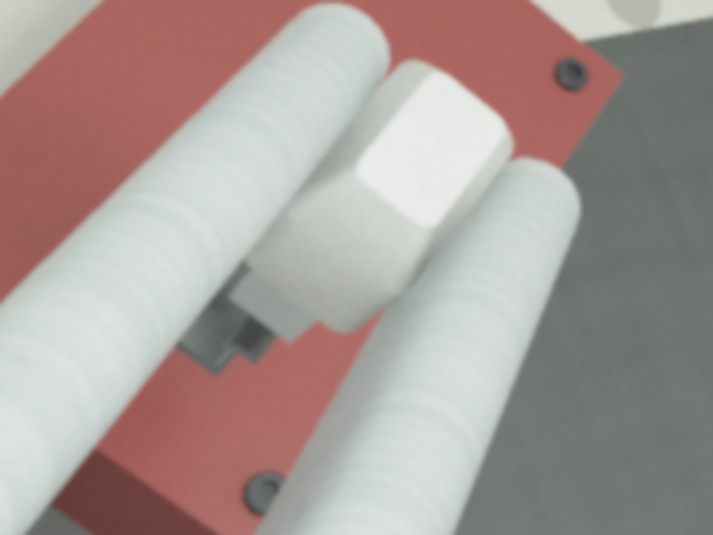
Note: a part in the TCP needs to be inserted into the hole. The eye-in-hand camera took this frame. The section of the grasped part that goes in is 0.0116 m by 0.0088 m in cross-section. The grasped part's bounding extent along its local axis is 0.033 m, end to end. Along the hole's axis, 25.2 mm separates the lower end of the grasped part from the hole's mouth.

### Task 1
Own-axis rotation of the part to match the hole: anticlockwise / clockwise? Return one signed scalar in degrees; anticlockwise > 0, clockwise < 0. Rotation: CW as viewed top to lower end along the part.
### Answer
0

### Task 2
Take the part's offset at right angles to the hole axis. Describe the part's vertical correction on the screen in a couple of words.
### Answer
Move it up

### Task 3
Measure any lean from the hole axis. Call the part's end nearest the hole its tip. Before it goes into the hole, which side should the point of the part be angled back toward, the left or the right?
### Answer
It should be angled back toward the left.

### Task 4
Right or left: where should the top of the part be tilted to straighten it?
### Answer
right

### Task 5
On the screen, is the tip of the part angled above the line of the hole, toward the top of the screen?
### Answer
Yes

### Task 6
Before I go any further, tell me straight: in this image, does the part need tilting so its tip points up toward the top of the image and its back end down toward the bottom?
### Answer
No
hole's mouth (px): (224, 303)
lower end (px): (298, 271)
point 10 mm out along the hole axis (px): (256, 269)
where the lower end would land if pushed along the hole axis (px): (210, 357)
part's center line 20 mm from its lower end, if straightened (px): (383, 188)
